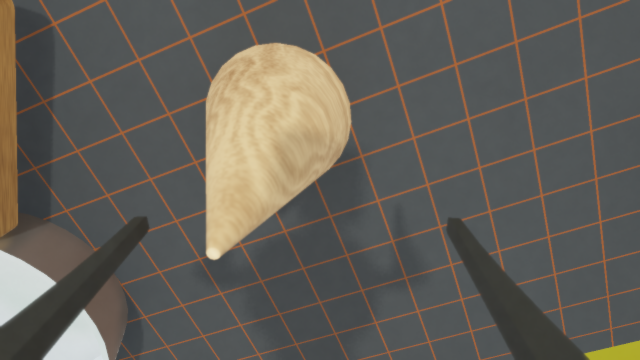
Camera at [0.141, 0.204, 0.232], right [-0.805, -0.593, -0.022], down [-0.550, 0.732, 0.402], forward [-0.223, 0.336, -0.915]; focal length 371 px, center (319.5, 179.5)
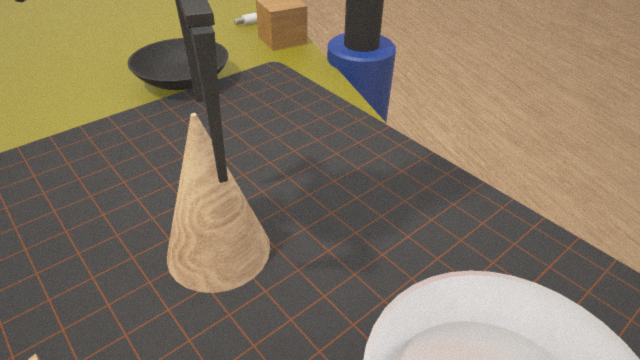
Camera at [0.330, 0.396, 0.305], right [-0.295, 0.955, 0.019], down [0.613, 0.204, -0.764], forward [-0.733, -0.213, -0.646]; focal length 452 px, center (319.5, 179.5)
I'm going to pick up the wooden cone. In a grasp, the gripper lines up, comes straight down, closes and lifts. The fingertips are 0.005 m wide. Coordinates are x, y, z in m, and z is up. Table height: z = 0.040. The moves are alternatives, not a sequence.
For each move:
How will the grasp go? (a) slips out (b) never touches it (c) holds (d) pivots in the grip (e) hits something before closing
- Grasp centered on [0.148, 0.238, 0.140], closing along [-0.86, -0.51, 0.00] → b
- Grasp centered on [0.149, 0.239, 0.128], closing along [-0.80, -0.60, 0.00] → b
